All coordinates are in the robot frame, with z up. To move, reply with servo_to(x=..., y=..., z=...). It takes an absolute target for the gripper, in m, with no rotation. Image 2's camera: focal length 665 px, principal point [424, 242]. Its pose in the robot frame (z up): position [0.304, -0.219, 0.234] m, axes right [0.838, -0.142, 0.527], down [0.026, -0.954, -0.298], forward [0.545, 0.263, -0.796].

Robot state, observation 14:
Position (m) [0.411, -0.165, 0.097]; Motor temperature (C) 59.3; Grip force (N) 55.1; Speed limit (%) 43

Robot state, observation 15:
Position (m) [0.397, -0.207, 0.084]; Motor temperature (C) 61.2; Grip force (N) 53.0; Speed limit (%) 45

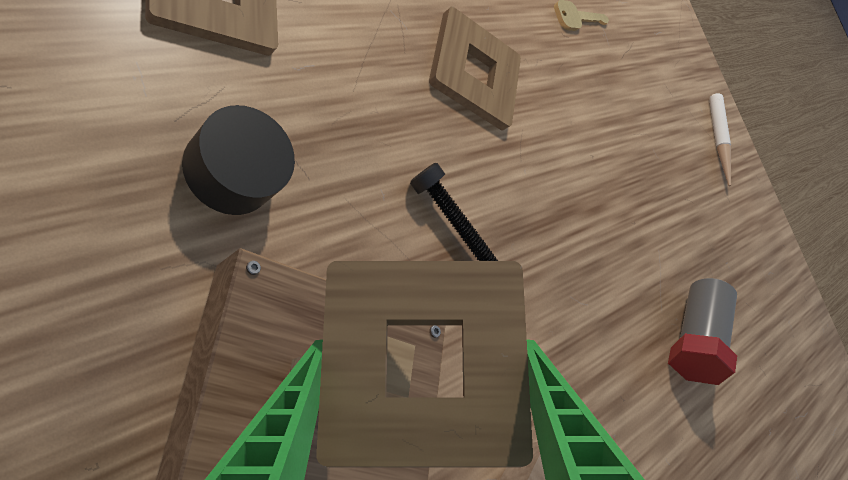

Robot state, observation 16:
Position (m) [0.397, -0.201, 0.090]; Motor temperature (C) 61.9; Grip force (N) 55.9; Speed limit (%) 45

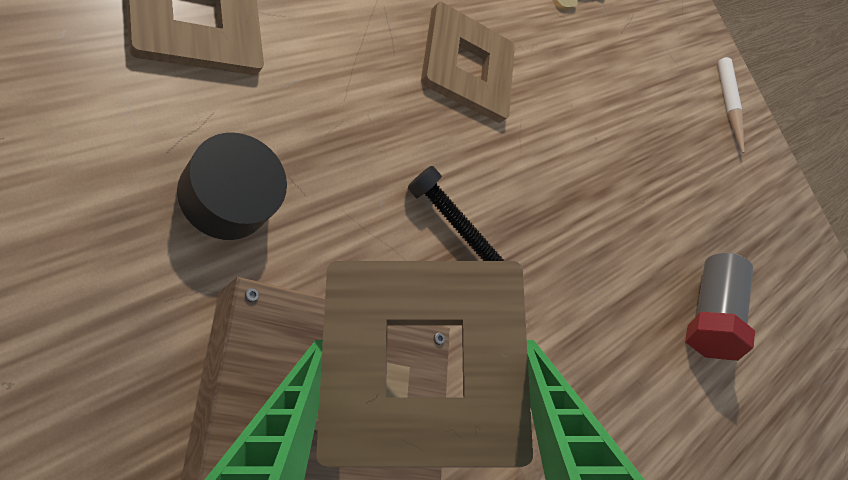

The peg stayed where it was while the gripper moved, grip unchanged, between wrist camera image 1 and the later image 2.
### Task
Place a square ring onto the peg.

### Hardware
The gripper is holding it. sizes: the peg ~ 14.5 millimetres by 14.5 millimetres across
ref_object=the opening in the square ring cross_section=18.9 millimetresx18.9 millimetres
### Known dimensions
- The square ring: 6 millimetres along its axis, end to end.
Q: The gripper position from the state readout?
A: [0.397, -0.201, 0.090]
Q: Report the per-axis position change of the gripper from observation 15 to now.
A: [0.000, 0.006, 0.006]
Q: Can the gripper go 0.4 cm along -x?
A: servo_to(x=0.393, y=-0.201, z=0.090)
